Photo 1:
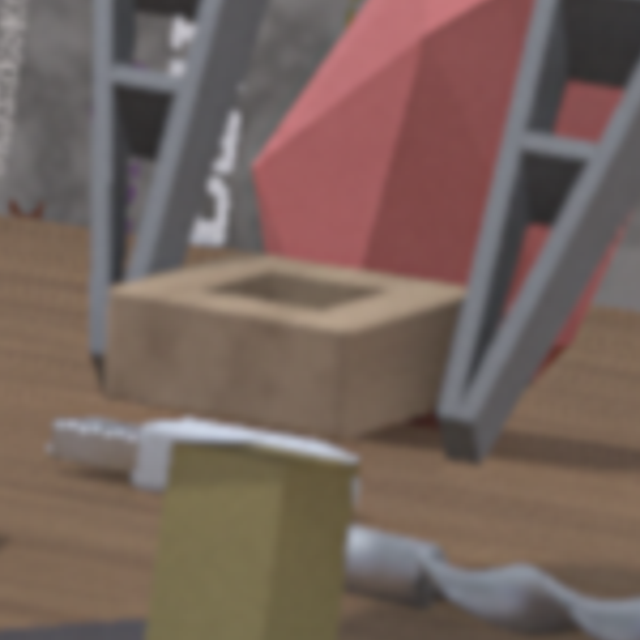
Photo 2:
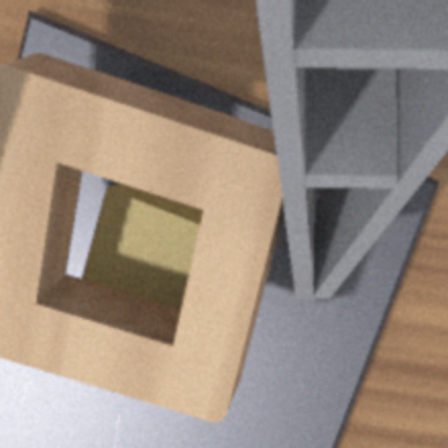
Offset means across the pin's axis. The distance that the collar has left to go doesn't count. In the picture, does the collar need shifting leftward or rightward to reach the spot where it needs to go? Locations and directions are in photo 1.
It needs shifting leftward.
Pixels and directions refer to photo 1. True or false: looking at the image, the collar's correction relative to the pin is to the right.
False
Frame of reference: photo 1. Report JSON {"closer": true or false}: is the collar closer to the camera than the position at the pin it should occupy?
{"closer": false}
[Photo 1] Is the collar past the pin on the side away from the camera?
Yes
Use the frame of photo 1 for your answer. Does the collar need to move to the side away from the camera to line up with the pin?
No
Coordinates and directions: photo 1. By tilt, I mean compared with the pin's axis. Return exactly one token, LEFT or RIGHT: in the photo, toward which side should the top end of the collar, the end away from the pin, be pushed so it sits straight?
RIGHT
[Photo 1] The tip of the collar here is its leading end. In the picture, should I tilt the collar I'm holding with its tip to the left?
Yes
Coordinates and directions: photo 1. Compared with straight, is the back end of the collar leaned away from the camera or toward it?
Toward the camera
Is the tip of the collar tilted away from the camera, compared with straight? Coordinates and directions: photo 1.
Yes
